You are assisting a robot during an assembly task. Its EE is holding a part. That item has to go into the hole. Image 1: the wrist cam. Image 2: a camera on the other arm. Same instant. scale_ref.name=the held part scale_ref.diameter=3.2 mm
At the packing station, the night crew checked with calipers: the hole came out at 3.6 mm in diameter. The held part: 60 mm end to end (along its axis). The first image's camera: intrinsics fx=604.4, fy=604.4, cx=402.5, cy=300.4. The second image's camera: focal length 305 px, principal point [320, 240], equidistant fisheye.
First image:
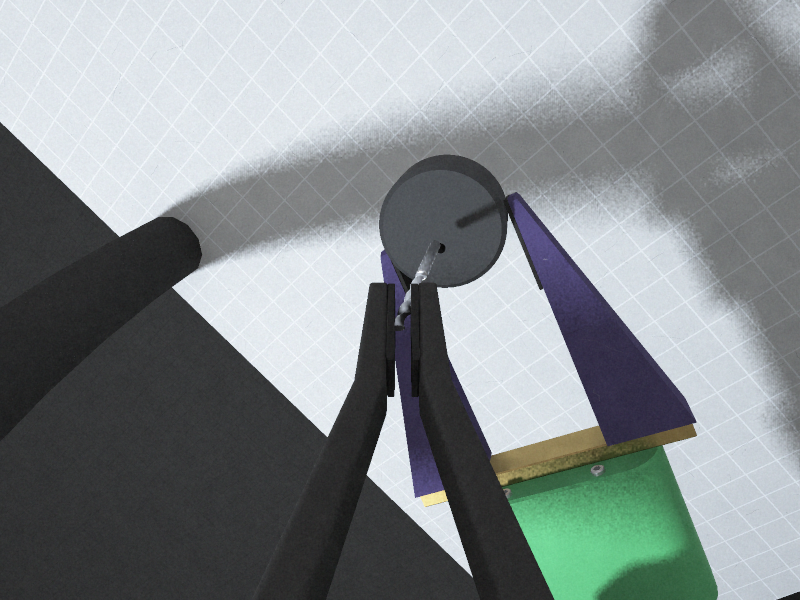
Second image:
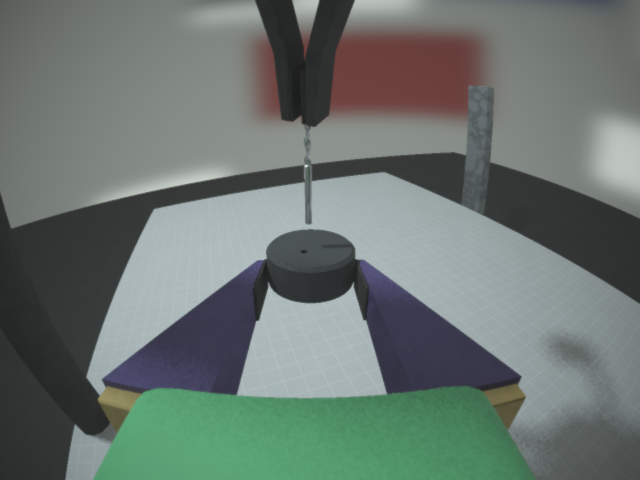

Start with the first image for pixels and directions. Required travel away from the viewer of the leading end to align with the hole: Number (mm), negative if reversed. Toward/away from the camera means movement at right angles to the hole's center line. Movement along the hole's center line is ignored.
5
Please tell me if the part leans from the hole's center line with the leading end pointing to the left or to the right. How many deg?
right, 0.7°
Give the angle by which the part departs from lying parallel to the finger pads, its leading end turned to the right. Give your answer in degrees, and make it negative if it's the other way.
10.9
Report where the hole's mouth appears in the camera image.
[440, 248]
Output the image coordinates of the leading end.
[435, 244]
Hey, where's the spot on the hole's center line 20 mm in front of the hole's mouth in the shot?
[432, 269]
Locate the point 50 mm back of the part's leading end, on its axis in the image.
[405, 310]
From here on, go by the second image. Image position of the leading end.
[308, 223]
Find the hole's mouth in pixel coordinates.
[304, 251]
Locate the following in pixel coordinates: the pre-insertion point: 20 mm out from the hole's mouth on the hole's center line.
[303, 210]
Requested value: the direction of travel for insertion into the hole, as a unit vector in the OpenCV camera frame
[-0.01, 0.90, 0.44]
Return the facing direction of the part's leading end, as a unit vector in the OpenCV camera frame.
[0.00, 0.90, 0.43]
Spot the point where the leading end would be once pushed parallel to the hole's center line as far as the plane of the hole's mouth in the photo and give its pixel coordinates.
[308, 246]
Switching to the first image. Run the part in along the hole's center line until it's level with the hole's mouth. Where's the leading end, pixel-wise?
[439, 233]
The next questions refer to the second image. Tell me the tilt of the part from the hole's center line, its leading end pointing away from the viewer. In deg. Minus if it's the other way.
-0.3
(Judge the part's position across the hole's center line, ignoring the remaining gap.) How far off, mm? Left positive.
-2 mm
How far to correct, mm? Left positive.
2 mm
